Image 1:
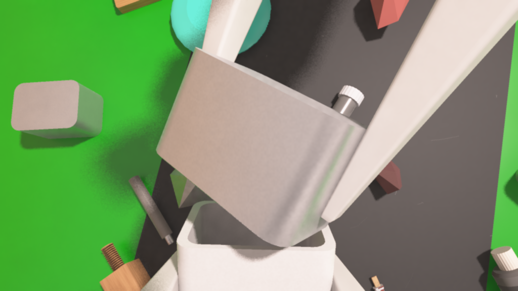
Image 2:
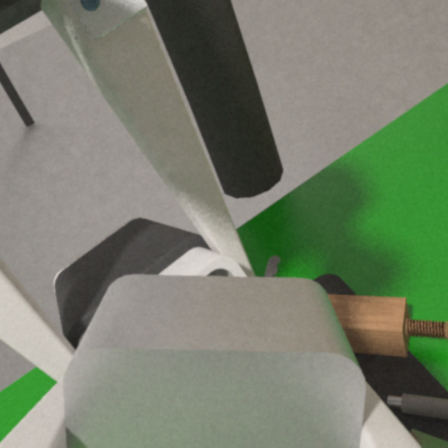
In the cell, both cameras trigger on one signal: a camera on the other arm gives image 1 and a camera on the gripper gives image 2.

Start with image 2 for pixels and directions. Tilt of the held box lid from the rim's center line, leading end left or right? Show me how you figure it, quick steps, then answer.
Leading end at [216, 349]
30 mm back along its center line: [214, 429]
If it were straight, that would be at [265, 393]
The difference has a component of 47.4 px left
At about 4.91 px/mm, that's 47.4 / 4.91 = 9.7 mm
Its rear end leans asin(9.7 / 30) = 19° that way, so its leading end points right
Final answer: Right
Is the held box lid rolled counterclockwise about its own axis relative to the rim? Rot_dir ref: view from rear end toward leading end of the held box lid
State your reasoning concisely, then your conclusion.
Across its leading end, its midline runs from [105, 346] to [326, 351]
Matched to the rim, that would run from [126, 402] to [310, 293]
So it's rolled about 35° clockwise
Final answer: No
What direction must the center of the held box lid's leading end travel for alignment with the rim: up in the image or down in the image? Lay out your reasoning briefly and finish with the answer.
Leading end at [216, 349], rim at [192, 354]
Gap along the axis ≈ 14.5 mm
Pushed straight on, it lands at [199, 333]
Its miss has a component of 19.8 px up in the image
Scale that way ≈ 3.66 px/mm
Offset = 19.8 / 3.66 = 5.4 mm
Final answer: Down
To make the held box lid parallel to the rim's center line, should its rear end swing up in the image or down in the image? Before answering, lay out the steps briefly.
Leading end at [216, 349]
30 mm back along its center line: [214, 429]
If it were straight, that would be at [265, 393]
The difference has a component of 34.1 px down in the image
At about 5.12 px/mm, that's 34.1 / 5.12 = 6.7 mm
Its rear end leans asin(6.7 / 30) = 13° that way, so its leading end points up in the image
Final answer: Up
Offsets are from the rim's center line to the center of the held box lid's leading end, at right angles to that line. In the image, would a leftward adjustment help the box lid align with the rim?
Yes
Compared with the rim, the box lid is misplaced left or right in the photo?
Right
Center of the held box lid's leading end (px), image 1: [242, 186]
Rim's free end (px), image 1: [256, 222]
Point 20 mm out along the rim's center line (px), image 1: [258, 167]
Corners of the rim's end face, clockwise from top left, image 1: [195, 200], [319, 203], [339, 251], [172, 247]
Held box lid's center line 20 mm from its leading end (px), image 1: [268, 131]
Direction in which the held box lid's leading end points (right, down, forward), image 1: [-0.41, 0.88, 0.23]
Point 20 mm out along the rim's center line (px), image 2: [215, 379]
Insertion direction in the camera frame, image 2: [-0.34, -0.03, 0.94]
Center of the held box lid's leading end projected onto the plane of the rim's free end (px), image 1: [242, 226]
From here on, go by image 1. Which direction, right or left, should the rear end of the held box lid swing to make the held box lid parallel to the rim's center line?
Left
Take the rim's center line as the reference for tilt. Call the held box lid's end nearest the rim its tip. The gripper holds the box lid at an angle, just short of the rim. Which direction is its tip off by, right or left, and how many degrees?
Left, 23 degrees
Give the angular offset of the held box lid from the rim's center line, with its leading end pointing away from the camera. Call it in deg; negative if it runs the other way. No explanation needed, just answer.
1
